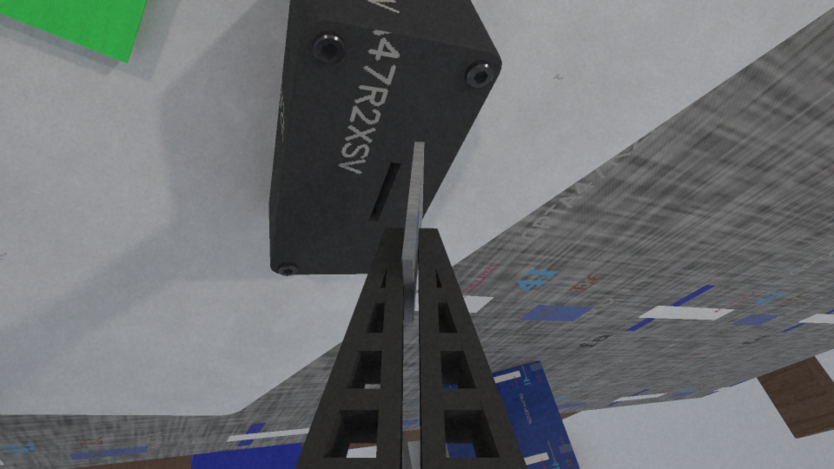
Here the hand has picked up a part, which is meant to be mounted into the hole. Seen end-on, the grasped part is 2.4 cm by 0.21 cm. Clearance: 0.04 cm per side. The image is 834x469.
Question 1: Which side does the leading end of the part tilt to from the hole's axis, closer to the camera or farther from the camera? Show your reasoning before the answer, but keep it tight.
If it were straight, the part would be seen about 50° from end-on
It's seen about 44° from end-on
Its back end leans 50 - 44 = 6° closer to the camera, so its leading end points farther from the camera
Final answer: farther
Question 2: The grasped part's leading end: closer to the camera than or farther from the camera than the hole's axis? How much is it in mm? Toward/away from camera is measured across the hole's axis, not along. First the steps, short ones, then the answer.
Leading end at [419, 180], hole at [383, 194]
Gap along the axis ≈ 10.7 mm
Pushed straight in, it lands at [410, 149]
Its miss has a component of 37.0 px closer to the camera
Scale that way ≈ 2.51 px/mm
Offset = 37.0 / 2.51 = 14.7 mm
Final answer: 14.7 mm closer
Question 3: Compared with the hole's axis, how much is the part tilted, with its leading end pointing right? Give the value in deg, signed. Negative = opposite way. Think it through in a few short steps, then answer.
Leading end at [419, 180]
30 mm back along its center line: [409, 286]
If it were straight, that would be at [449, 289]
The difference has a component of 38.5 px left
At about 4.97 px/mm, that's 38.5 / 4.97 = 7.7 mm
Its back end leans asin(7.7 / 30) = 15° that way, so its leading end points right
Final answer: +15
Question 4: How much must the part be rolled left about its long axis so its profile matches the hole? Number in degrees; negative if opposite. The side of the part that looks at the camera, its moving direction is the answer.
-18
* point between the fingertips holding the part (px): [411, 239]
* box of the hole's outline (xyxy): [368, 162, 401, 221]
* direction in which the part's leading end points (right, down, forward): [0.08, -0.78, 0.62]
